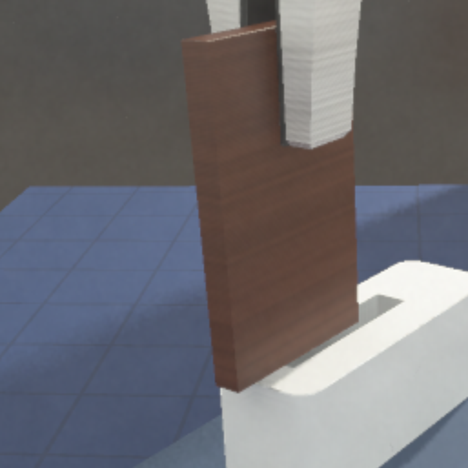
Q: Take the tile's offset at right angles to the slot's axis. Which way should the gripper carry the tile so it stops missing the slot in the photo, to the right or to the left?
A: It should carry it to the right.

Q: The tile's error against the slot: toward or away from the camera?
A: Toward

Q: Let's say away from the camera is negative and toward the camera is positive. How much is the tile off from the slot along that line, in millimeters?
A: +16 mm

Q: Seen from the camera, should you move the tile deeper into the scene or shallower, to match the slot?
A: Deeper
